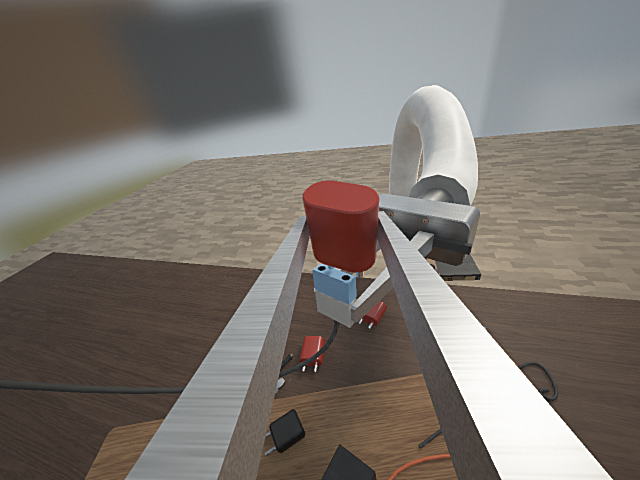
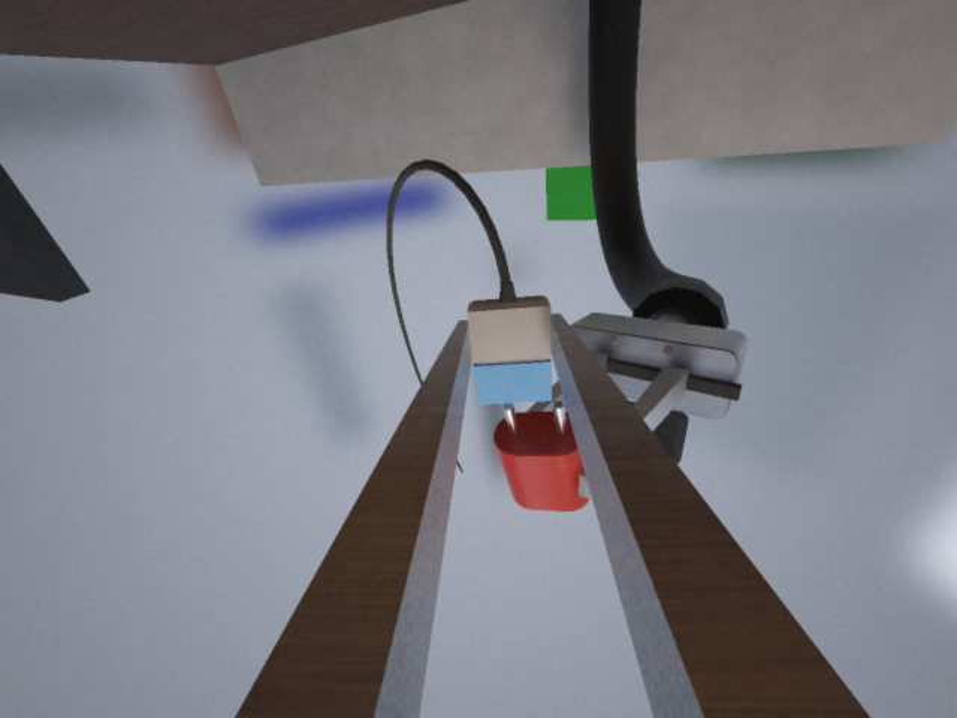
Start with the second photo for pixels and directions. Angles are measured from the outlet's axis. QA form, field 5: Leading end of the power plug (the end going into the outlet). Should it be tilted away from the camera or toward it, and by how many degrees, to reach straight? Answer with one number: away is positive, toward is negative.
13°

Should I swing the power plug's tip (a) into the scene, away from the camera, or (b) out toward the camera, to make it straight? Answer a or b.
a

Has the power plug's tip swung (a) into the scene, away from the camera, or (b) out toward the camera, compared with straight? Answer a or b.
b

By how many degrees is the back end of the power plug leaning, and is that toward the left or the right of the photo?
7°, toward the right.

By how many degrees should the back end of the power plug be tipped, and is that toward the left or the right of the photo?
7°, toward the left.

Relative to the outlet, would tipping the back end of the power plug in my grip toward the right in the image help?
No

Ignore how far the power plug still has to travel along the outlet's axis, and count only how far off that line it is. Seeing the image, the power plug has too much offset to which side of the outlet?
The right

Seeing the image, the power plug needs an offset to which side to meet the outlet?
The left

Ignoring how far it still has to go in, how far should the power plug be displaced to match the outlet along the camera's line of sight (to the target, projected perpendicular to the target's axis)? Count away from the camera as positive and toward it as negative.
+3 mm
